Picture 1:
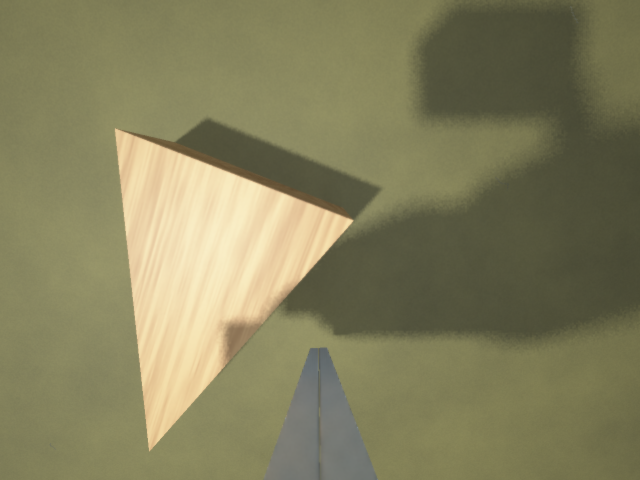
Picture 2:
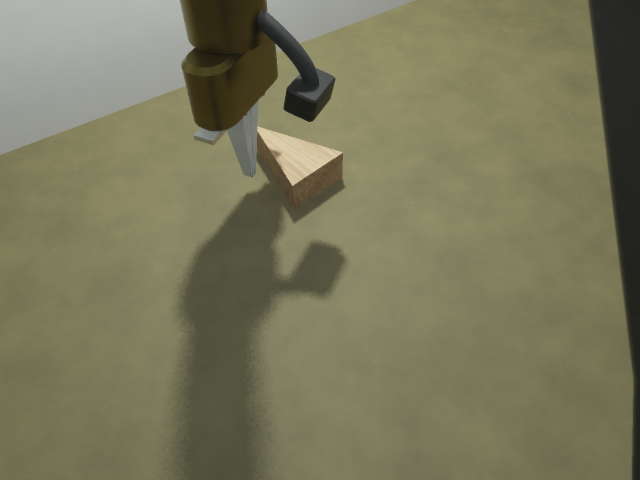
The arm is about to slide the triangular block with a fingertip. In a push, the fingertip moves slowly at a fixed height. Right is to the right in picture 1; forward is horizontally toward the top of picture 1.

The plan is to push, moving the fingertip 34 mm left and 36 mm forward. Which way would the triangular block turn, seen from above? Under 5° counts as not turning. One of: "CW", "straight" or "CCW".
straight
